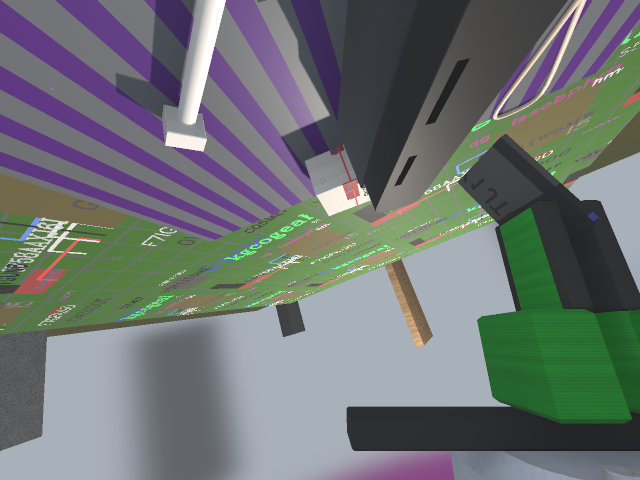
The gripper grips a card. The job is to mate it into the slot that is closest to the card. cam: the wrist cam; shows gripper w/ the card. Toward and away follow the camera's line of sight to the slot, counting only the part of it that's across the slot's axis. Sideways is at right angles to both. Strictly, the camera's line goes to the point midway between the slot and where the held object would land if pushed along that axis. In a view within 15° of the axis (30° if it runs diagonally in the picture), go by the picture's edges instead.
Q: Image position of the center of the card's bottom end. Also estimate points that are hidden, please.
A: (478, 160)

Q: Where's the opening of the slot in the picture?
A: (444, 96)

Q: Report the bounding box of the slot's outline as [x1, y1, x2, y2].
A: [425, 58, 470, 125]

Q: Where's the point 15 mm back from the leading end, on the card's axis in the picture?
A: (513, 195)

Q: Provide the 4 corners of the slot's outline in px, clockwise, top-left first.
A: (457, 60), (470, 58), (434, 122), (425, 125)

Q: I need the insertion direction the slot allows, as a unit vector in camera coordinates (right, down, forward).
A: [-0.28, -0.90, 0.32]

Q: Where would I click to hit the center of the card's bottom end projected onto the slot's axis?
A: (481, 157)

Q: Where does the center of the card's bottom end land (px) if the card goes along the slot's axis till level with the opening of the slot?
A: (442, 99)

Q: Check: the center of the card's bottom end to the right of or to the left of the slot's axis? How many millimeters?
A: 1 mm left

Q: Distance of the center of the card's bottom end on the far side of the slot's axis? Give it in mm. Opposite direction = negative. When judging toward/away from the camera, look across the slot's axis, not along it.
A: 1

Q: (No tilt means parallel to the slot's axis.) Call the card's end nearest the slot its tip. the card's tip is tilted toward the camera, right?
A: yes

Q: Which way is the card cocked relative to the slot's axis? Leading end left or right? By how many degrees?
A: 12.7 deg left

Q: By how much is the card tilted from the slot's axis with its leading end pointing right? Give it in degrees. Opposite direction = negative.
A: -12.7

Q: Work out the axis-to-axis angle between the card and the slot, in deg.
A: 18.5
